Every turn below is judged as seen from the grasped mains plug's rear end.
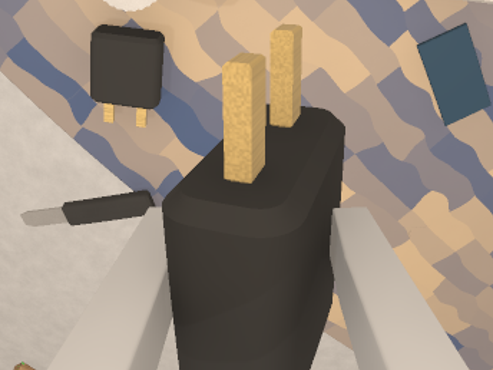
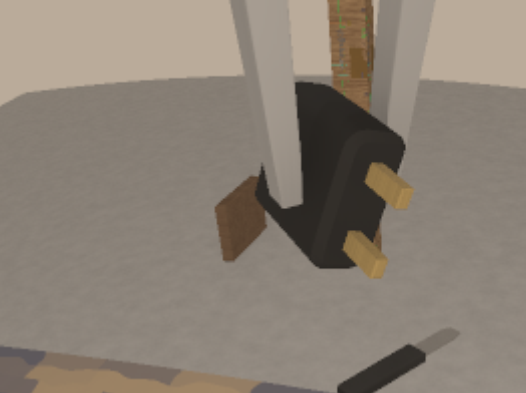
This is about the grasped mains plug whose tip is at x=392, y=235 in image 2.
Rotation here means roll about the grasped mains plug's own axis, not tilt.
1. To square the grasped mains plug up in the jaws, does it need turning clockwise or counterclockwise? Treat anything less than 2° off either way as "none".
clockwise
